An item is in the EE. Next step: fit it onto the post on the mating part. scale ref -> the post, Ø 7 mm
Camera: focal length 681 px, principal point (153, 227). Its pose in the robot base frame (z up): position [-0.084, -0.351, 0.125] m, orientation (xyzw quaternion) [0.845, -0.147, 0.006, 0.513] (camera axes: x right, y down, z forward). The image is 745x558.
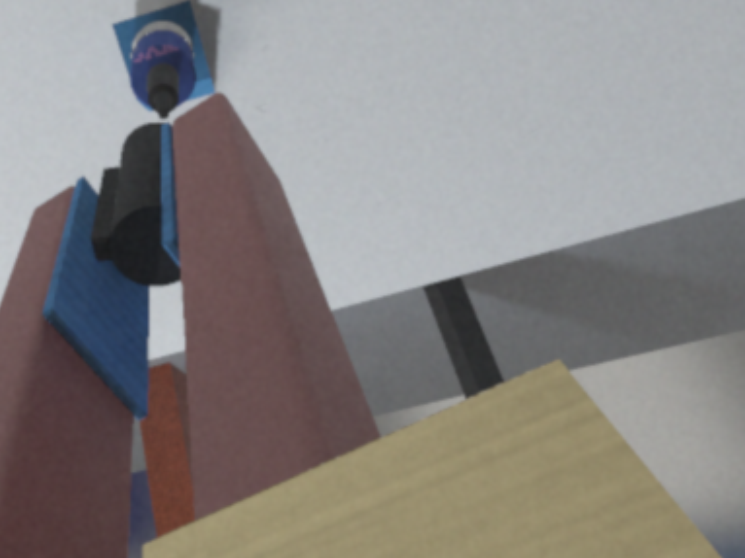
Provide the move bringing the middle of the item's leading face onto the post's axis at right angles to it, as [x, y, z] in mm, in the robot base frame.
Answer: [1.6, 0.5, -0.3]
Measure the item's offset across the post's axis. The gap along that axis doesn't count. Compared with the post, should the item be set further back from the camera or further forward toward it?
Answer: Further forward
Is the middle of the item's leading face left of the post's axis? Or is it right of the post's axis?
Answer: left
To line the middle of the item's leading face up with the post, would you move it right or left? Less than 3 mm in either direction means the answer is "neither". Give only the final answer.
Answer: neither
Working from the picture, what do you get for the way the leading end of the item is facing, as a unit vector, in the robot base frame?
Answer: [0.00, -0.57, -0.82]
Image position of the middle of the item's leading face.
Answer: (156, 155)
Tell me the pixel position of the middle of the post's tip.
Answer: (163, 114)
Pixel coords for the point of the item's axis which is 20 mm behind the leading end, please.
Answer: (156, 208)
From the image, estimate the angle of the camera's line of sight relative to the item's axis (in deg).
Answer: 22
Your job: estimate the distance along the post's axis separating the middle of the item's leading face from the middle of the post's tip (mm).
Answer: 18
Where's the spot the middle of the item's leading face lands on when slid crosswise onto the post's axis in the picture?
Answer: (164, 149)
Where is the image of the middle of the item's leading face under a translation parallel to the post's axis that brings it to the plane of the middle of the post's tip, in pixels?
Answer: (156, 119)
